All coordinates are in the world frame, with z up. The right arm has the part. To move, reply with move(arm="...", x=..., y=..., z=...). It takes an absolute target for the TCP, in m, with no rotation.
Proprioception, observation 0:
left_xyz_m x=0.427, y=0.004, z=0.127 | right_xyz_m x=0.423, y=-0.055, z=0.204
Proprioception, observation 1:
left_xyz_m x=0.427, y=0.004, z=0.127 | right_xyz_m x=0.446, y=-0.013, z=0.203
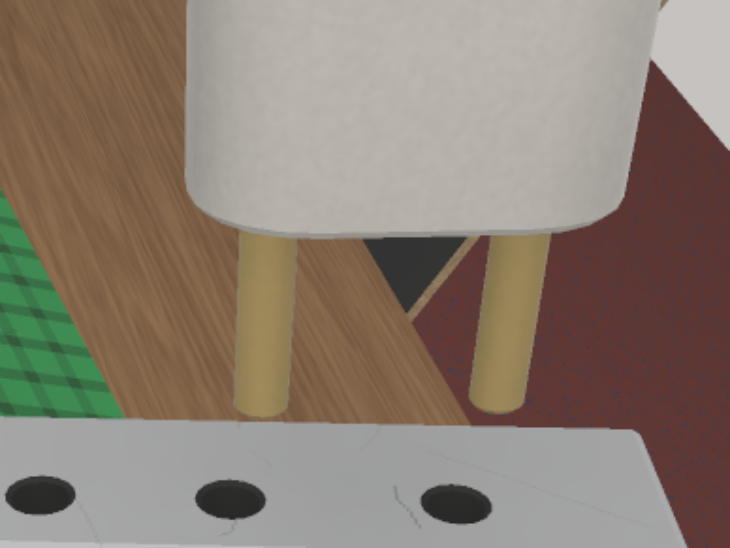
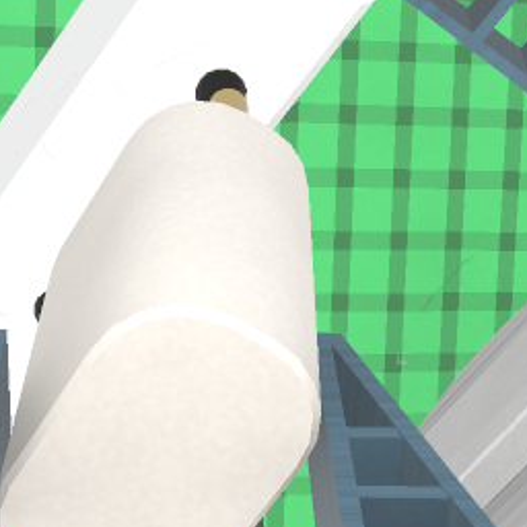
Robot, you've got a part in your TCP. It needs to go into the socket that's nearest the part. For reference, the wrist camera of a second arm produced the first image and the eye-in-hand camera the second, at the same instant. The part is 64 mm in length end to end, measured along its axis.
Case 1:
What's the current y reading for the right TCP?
-0.013
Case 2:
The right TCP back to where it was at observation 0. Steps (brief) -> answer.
Now at x=0.446, y=-0.013, z=0.203
Move by x=-0.023, y=-0.042, z=0.001
x: 0.446 - 0.023 = 0.423
y: -0.013 - 0.042 = -0.055
z: 0.203 + 0.001 = 0.204
Answer: move(arm="right", x=0.423, y=-0.055, z=0.204)
